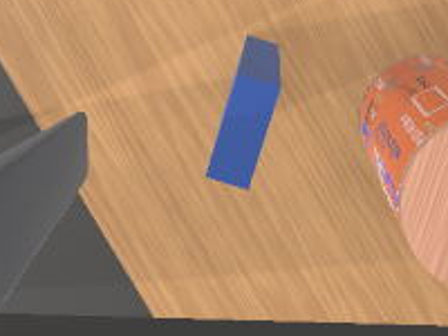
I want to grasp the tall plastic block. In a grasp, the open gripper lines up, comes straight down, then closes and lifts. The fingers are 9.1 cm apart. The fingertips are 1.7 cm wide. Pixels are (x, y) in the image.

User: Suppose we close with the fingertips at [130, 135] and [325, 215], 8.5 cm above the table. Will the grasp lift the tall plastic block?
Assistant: Yes
